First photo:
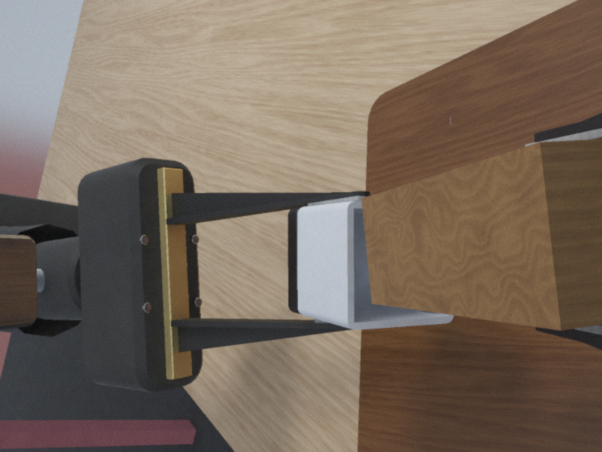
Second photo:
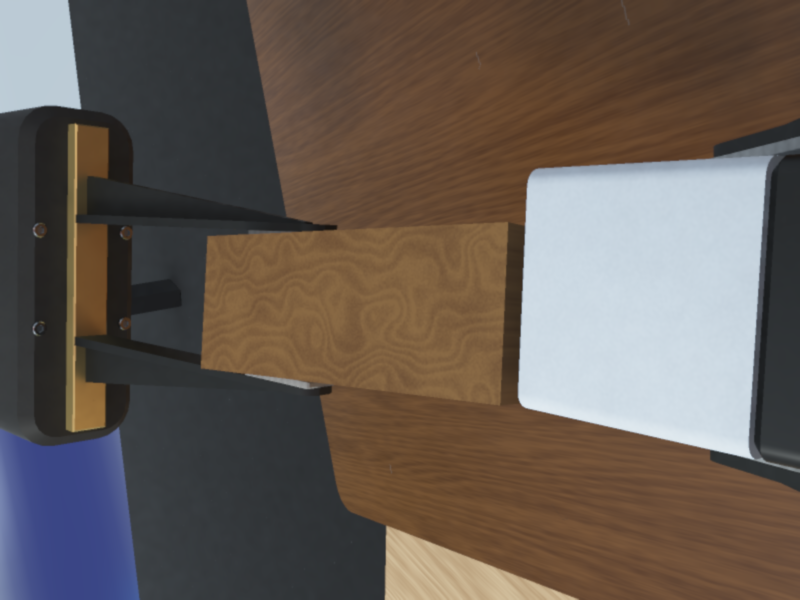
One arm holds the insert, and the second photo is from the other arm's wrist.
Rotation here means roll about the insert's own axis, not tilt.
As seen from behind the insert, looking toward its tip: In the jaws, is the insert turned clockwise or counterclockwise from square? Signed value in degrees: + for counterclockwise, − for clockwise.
5
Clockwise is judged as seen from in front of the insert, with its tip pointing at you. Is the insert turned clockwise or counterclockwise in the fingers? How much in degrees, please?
Clockwise, 5 degrees
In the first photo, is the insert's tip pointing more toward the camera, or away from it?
Away
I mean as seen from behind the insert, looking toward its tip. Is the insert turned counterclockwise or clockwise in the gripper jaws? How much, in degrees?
Counterclockwise, 5 degrees
